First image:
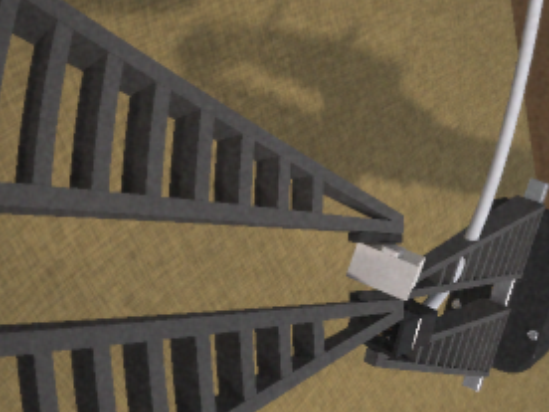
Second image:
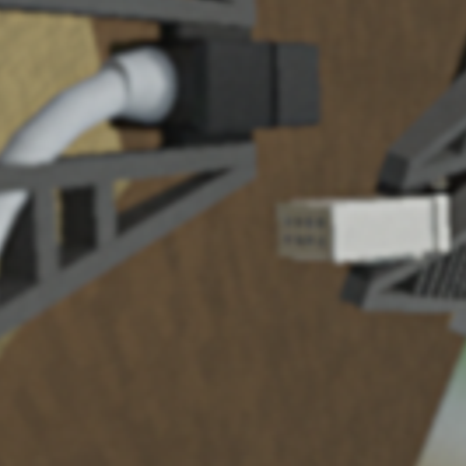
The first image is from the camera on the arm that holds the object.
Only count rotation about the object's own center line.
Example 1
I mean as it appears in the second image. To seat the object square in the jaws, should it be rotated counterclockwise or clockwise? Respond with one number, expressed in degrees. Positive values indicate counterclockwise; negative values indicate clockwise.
-22.3

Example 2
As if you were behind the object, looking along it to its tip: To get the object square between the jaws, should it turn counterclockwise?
yes

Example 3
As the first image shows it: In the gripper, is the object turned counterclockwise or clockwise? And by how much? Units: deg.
clockwise, 22.3 degrees

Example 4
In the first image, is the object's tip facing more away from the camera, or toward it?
away

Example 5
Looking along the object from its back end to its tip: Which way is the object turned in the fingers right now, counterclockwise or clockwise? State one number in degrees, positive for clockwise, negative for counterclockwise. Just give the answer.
22.3
